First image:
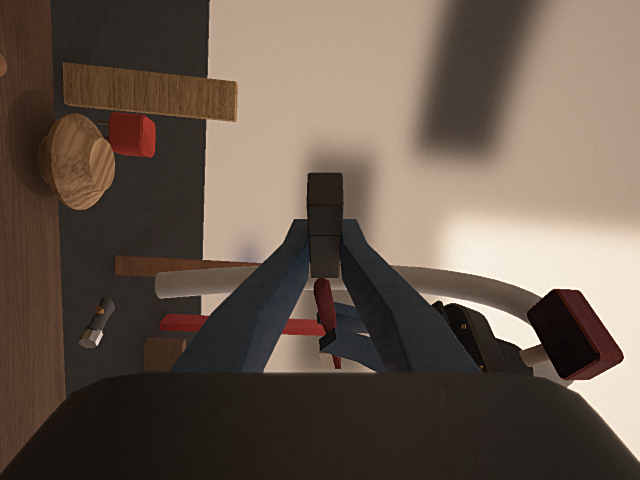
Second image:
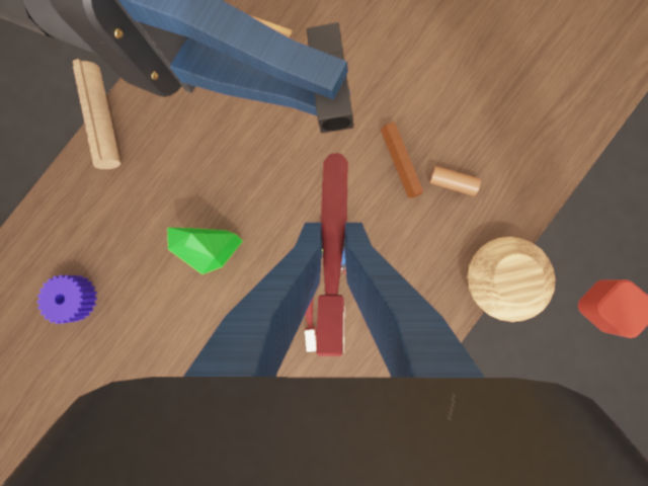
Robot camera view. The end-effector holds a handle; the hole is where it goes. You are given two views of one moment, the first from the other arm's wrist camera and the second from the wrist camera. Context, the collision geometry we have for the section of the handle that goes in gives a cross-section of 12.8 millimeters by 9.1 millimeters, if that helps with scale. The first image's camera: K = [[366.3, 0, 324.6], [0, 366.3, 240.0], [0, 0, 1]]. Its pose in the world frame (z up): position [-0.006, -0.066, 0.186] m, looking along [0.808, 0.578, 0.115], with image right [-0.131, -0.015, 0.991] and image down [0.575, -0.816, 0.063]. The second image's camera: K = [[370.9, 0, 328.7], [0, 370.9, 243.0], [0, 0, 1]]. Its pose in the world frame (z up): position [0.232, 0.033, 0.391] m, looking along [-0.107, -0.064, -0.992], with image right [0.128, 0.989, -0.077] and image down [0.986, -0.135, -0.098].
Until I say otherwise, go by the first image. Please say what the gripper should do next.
Tilt the handle's back end 7° to the left and 8° further from the camera, pivoting on its leading end. Roll it 4° clockwise, as seen from its back end. Move the handle 2.4 mm to the right and 2.4 mm further from the camera. Then guide it straight in.

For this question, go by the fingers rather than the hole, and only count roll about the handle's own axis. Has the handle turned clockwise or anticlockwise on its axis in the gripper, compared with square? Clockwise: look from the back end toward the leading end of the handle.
Anticlockwise
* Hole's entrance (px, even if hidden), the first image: (325, 263)
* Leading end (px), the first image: (320, 283)
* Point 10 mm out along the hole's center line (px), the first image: (325, 273)
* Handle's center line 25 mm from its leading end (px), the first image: (326, 308)
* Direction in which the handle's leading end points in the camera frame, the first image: [-0.13, -0.68, -0.72]
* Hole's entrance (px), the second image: (336, 124)
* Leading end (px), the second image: (335, 156)
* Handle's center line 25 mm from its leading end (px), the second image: (334, 200)
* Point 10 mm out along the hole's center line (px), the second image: (338, 141)
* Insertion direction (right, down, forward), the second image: [-0.12, -0.96, 0.24]
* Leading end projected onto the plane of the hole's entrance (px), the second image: (332, 127)
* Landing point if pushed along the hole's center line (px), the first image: (320, 267)
